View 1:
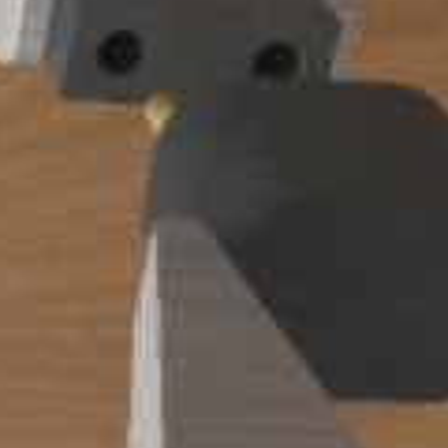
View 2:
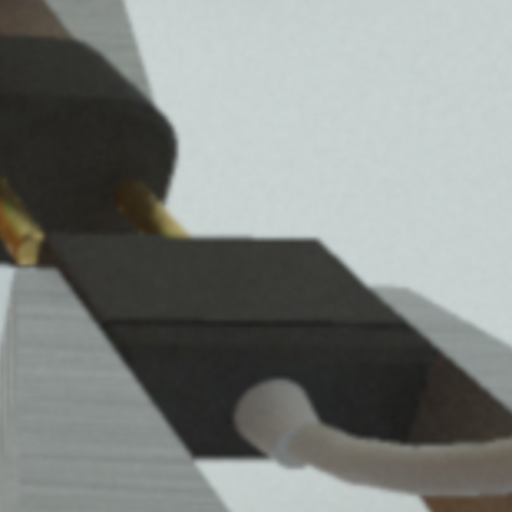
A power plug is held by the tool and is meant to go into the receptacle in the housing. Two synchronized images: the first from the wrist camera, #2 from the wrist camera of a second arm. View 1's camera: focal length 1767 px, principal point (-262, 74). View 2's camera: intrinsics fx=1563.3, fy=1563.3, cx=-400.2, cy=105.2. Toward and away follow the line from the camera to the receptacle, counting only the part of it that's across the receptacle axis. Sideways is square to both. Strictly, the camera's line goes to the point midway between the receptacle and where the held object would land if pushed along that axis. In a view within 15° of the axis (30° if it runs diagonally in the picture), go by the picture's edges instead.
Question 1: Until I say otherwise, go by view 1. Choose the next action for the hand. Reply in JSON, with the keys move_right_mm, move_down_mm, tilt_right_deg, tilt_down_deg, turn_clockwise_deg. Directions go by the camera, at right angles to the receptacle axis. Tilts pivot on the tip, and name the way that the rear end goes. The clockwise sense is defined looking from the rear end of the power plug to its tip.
{"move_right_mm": -2.6, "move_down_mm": -1.7, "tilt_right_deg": -1, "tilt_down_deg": 0, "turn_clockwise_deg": 2}

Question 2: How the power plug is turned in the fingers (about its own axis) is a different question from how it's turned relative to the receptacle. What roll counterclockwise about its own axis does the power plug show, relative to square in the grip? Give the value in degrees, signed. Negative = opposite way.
1
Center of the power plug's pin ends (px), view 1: (244, 109)
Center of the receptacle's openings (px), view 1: (200, 59)
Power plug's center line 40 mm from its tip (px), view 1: (371, 292)
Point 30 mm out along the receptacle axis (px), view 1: (275, 177)
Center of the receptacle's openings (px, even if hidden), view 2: (169, 287)
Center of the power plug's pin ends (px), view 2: (109, 253)
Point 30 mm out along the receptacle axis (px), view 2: (74, 170)
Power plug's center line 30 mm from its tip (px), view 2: (23, 146)
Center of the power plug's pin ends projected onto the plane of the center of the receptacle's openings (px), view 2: (143, 298)
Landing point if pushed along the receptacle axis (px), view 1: (220, 72)
